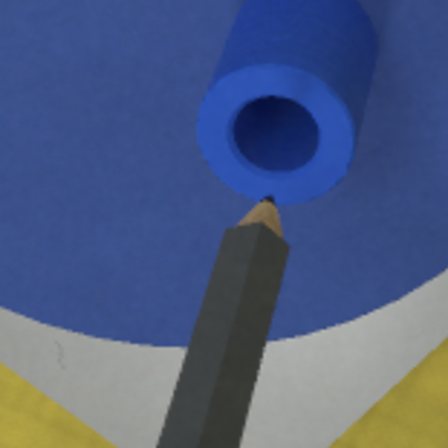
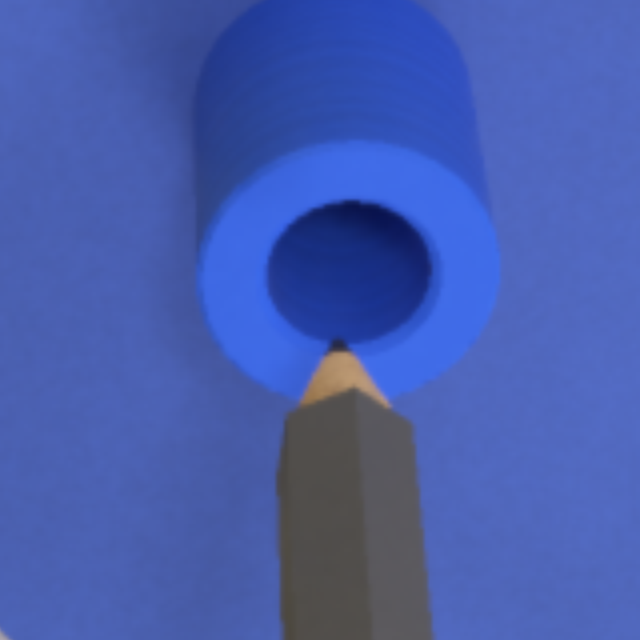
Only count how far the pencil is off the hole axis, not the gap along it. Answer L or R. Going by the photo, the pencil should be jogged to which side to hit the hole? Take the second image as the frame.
R
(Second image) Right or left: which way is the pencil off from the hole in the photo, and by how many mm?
Left, 1.0 mm
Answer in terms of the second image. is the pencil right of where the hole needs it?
no
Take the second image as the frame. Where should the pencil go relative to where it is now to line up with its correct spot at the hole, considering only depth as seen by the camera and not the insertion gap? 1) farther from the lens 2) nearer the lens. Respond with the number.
1
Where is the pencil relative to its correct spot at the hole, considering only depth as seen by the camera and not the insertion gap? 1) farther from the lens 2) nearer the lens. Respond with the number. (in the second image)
2
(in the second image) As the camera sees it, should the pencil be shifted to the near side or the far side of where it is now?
the far side
